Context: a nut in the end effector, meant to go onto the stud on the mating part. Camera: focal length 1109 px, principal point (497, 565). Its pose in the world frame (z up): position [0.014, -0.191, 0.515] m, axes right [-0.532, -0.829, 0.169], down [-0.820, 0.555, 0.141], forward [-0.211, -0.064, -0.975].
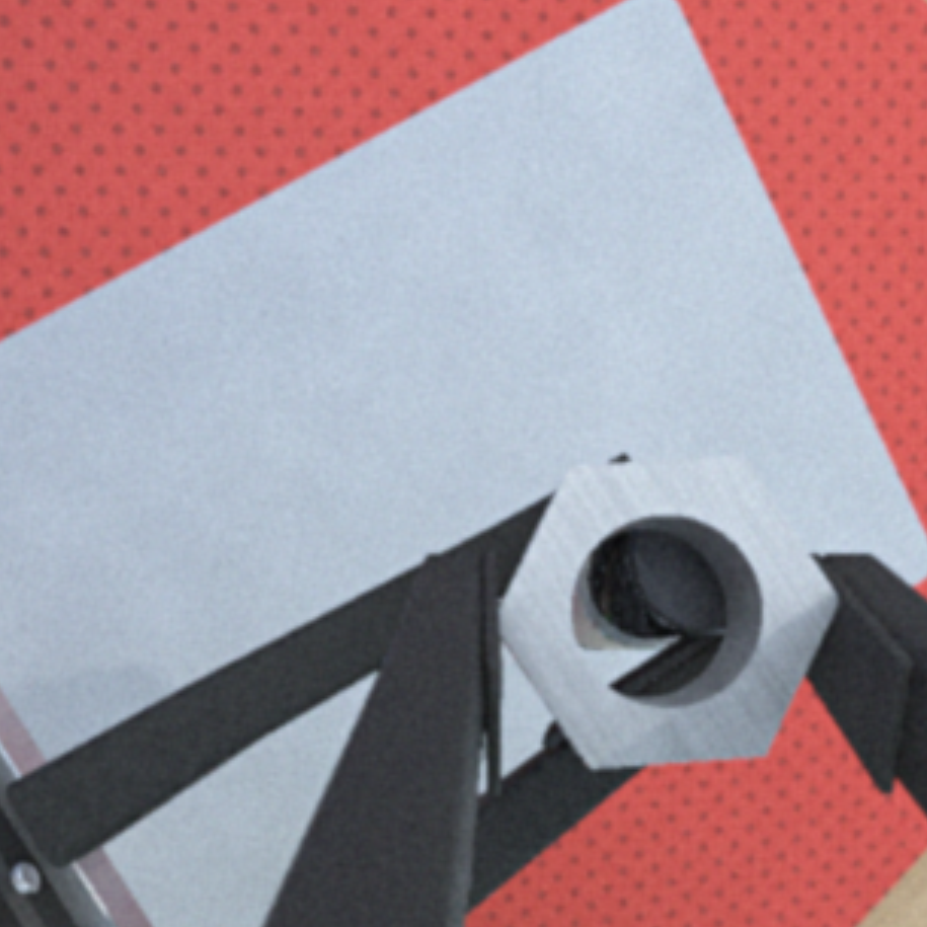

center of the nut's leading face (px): (643, 612)
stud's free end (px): (708, 556)
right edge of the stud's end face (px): (781, 556)
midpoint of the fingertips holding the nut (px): (648, 608)
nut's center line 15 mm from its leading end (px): (660, 611)
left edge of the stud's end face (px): (634, 556)
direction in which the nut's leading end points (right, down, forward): [-0.02, 0.06, 1.00]
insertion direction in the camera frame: [-0.03, 0.07, 1.00]
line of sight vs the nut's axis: 8.7°
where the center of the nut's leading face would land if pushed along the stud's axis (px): (642, 613)
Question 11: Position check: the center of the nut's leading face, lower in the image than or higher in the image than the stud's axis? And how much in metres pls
0.0084 m lower
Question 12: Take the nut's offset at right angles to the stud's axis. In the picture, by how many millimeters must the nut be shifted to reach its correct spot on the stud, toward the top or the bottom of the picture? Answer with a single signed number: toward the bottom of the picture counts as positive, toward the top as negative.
-8.4 mm
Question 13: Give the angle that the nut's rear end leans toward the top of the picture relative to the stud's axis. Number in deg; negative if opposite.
-1.0
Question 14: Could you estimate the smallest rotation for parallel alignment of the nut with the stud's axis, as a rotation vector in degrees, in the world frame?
[1, 1, 0]
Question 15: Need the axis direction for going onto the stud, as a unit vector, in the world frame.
[-0.26, 0.00, -0.97]
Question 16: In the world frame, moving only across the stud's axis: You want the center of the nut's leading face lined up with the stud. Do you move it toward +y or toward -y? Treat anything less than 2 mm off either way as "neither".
-y
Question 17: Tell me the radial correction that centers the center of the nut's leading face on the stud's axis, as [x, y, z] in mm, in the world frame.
[1.4, -12.8, -0.4]
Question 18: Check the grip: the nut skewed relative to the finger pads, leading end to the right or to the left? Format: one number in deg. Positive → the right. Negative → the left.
0.4
